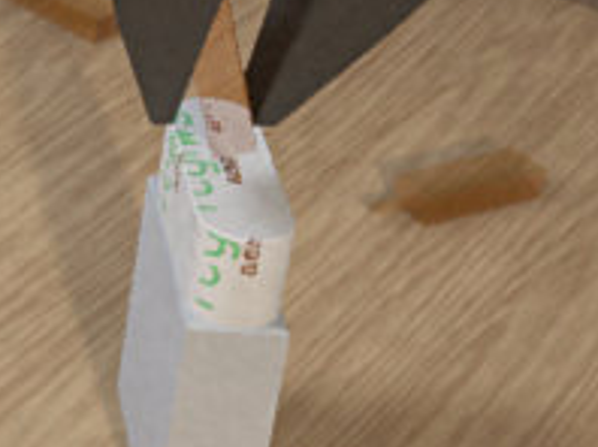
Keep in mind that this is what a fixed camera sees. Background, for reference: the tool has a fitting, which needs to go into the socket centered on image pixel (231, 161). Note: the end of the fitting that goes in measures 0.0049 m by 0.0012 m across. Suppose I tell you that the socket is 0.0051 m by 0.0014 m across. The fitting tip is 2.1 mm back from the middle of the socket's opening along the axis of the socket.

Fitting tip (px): [238, 175]
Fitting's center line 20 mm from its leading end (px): [225, 109]
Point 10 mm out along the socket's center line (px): [237, 123]
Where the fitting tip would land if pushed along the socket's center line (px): [236, 183]
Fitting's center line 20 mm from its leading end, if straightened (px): [251, 96]
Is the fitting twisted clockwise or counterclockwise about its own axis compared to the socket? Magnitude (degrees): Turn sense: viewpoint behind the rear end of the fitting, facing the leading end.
Can't tell exactly from this view: probably between 43° clockwise and 17° counterclockwise. I'd look again from closer, or from another side.
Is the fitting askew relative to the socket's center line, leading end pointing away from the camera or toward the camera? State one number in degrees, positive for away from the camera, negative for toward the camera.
16
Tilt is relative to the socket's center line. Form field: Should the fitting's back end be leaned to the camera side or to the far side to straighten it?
The back end should be leaned 16° to the far side.
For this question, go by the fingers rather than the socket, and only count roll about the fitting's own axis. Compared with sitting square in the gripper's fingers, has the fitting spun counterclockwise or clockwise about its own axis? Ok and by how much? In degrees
Unclear from this view: probably between 12° clockwise and 47° counterclockwise. A closer look or another angle would help.
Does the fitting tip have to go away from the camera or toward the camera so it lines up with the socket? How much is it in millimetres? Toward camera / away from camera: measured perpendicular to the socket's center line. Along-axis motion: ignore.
8 mm away
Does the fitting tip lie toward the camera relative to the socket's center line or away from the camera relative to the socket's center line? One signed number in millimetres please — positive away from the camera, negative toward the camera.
-8
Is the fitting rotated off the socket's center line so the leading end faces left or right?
Right
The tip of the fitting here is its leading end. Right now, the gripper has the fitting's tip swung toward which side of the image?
Right
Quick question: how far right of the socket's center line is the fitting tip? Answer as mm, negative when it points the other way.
2
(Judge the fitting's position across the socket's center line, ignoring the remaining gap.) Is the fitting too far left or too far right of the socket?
right
